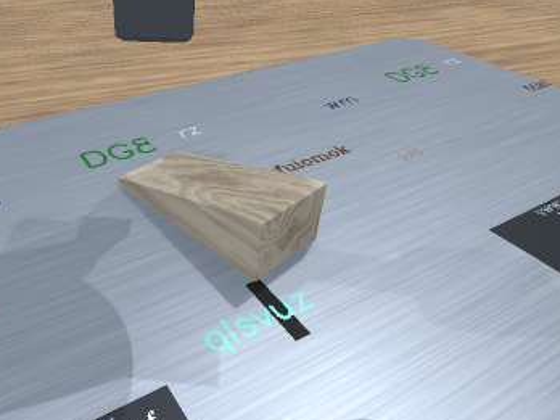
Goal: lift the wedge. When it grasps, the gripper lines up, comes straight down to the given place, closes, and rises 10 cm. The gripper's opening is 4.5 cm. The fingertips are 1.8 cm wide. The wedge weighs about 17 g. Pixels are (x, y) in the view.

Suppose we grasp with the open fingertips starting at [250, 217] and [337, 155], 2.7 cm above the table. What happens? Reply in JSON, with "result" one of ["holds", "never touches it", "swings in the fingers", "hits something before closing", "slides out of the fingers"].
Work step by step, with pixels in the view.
Way in: clear.
Between the pads: nothing. They close 0.4 cm short of it.
Answer: {"result": "never touches it"}
